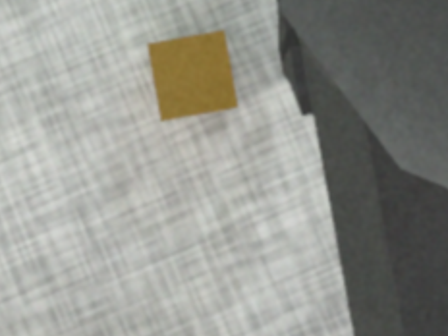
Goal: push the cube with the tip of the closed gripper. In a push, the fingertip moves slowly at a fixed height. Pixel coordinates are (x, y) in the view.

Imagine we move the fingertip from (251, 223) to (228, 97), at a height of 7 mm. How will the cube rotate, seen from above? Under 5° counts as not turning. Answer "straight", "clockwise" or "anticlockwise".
anticlockwise
